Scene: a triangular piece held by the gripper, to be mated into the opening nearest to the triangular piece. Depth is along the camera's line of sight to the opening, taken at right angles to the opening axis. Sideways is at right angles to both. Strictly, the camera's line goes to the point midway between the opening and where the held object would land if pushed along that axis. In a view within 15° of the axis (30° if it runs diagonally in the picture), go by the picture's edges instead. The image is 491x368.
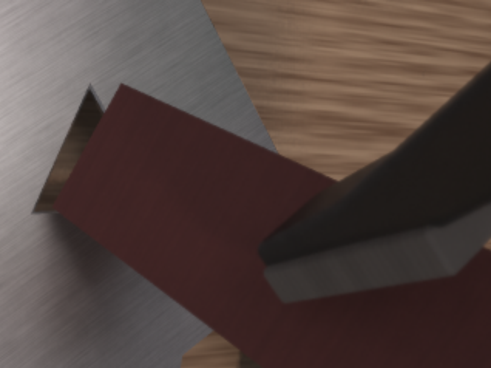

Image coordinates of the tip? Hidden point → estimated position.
(111, 162)

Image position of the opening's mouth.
(96, 169)

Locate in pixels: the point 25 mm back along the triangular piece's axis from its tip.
(168, 196)

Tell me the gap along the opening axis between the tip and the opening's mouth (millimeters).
6.9 mm

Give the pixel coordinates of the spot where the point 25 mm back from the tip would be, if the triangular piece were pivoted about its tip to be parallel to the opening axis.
(155, 146)

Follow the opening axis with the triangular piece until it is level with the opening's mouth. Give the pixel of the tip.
(101, 166)

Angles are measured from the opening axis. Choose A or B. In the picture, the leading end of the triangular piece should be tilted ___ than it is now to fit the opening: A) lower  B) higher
A

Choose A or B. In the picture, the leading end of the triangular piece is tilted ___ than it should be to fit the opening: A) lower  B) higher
B

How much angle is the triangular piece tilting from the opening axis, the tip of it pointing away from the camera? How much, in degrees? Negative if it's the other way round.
-1

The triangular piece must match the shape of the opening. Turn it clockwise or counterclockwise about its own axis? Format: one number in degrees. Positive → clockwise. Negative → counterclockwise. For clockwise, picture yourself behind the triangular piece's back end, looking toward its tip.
2

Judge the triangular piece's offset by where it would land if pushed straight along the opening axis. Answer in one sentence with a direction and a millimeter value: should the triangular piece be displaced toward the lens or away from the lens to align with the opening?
It should be displaced 1.6 mm toward the lens.

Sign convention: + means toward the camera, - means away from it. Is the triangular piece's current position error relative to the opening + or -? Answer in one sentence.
The error is -.

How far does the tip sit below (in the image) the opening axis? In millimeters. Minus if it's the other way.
-0.3
